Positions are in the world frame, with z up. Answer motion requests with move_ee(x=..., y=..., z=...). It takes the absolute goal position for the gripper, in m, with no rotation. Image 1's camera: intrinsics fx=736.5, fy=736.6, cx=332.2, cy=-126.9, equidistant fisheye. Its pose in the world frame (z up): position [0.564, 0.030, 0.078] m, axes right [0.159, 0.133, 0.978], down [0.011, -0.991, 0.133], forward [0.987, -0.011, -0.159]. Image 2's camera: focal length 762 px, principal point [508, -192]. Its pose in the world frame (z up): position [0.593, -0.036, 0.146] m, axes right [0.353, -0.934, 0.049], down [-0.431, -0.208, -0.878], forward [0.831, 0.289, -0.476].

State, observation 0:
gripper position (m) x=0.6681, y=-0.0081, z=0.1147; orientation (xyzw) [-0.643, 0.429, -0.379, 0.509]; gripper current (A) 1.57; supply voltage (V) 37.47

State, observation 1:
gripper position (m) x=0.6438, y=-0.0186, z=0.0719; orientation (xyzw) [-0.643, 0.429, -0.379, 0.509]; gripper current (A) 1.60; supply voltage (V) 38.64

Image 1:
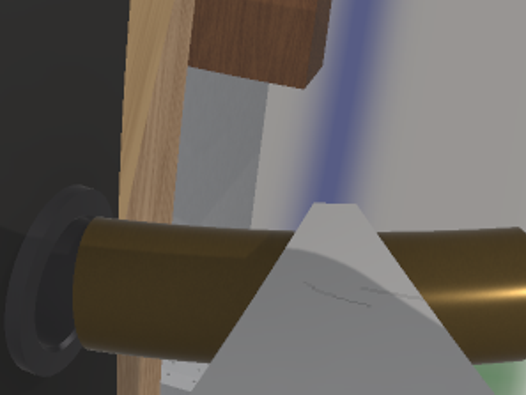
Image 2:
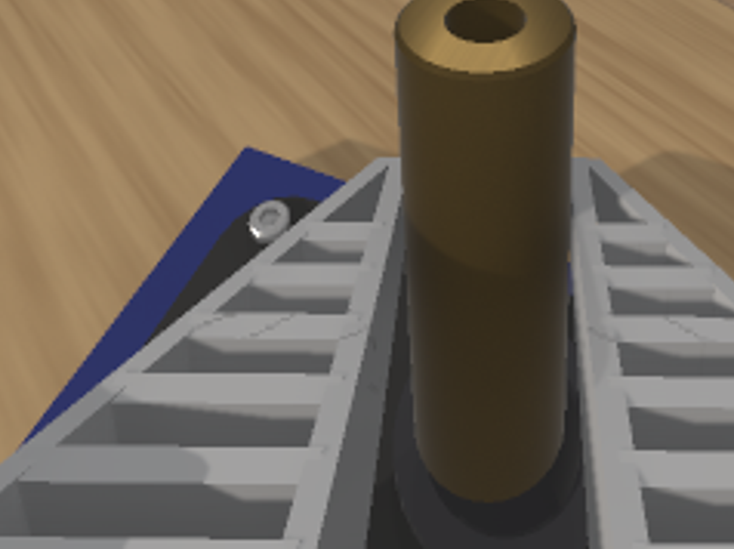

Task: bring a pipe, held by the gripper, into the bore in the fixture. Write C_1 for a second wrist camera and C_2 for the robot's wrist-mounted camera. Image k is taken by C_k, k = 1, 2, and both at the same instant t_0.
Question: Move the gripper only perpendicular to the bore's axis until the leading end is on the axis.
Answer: move_ee(x=0.6444, y=-0.0204, z=0.0719)
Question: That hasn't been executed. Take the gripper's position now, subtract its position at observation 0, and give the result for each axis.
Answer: x=-0.0243, y=-0.0105, z=-0.0428
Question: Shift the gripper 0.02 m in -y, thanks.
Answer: move_ee(x=0.6438, y=-0.0386, z=0.0719)
